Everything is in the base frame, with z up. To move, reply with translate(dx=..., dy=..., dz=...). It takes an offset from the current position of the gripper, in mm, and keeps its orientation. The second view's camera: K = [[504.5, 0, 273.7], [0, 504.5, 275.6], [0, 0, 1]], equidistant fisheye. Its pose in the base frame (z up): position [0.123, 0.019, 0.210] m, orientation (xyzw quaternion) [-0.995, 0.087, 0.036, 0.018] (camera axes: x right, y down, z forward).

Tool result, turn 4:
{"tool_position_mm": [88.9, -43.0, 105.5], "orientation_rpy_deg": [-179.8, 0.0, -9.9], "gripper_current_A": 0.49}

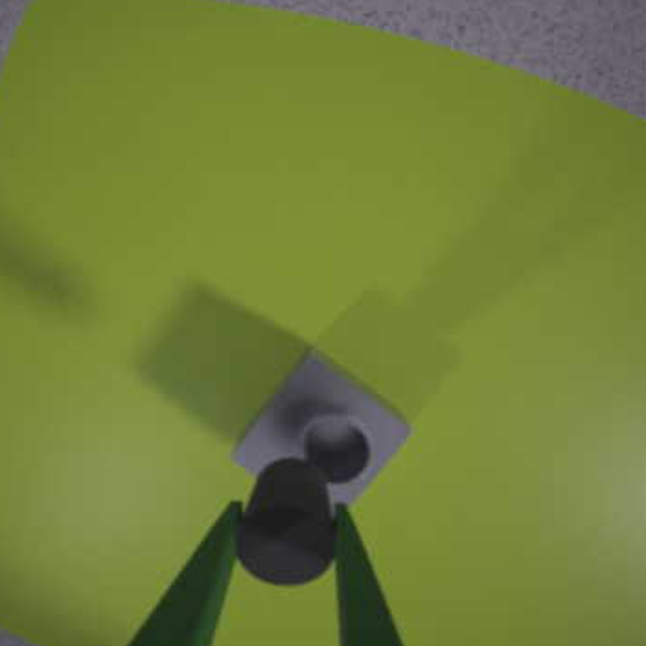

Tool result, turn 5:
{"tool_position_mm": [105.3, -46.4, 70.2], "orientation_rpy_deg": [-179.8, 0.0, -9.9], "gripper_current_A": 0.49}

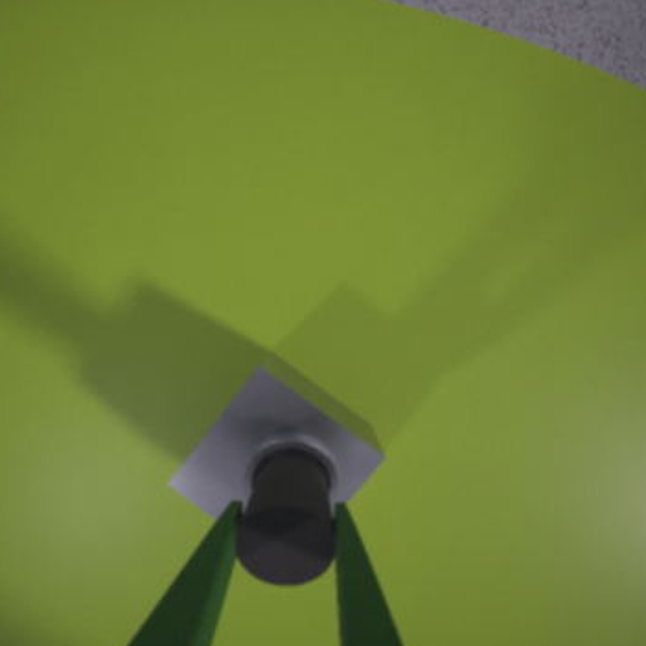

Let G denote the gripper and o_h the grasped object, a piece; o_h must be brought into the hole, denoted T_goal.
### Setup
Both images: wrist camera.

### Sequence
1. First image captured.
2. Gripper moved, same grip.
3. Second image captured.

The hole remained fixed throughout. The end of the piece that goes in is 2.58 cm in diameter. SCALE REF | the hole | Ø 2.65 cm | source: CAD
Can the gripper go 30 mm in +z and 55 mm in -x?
translate(dx=-55.0, dy=0.0, dz=30.0)

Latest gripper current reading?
0.49 A

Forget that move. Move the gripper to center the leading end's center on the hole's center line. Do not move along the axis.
translate(dx=0.0, dy=1.2, dz=0.0)
